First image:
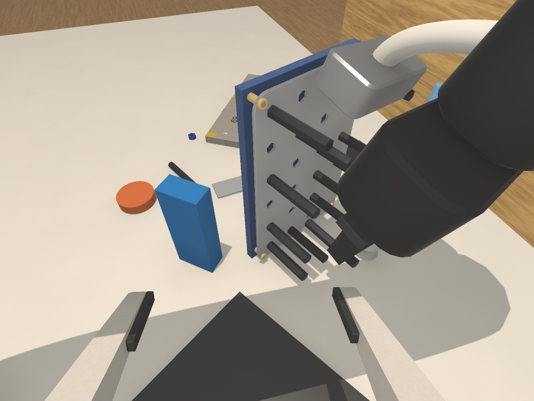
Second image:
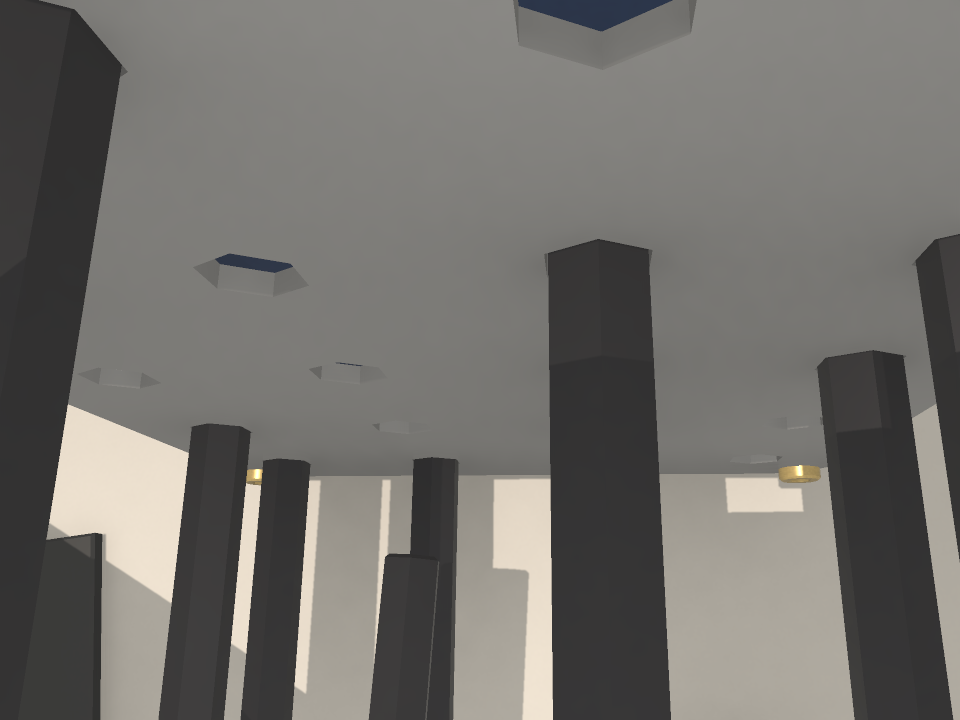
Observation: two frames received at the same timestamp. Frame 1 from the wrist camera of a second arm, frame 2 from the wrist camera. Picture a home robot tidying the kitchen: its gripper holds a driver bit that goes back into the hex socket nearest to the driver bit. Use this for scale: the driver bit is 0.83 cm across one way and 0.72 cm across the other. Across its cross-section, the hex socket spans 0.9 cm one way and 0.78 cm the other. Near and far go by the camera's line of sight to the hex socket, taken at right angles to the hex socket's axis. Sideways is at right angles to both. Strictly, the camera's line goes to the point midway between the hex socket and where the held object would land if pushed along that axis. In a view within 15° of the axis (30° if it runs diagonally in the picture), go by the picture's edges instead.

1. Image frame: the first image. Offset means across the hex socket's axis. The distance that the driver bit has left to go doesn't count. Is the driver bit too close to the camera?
No.
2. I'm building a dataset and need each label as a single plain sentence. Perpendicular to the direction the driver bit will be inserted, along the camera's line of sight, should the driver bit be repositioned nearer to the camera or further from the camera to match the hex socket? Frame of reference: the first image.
It should be repositioned nearer to the camera.
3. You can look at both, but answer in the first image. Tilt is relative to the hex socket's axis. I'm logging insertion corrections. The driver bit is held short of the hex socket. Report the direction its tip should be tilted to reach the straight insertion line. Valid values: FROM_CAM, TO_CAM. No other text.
TO_CAM
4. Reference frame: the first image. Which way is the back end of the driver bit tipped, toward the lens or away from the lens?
Toward the lens
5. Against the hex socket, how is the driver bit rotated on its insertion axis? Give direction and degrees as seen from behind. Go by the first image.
Clockwise 7.4°
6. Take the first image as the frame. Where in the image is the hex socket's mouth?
(292, 210)
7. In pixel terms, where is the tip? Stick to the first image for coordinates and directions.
(307, 222)
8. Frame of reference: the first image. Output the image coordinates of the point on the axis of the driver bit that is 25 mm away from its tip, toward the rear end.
(328, 239)
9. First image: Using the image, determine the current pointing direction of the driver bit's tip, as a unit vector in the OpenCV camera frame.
[-0.62, -0.56, 0.55]
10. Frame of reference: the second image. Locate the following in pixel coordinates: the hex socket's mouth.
(402, 427)
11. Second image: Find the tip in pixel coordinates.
(412, 556)
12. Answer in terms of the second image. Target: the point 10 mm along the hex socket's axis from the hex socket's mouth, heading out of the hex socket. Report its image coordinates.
(399, 498)
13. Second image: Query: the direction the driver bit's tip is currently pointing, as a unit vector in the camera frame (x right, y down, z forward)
[0.07, -0.95, 0.30]
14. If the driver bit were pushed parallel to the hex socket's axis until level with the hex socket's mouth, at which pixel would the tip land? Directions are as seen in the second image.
(417, 429)
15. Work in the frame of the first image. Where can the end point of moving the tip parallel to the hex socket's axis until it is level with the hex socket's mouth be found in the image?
(293, 210)
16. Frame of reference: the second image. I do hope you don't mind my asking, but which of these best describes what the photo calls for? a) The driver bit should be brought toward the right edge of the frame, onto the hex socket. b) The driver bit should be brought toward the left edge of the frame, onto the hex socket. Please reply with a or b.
b
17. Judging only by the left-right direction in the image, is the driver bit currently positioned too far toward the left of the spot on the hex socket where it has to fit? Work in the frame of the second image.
No
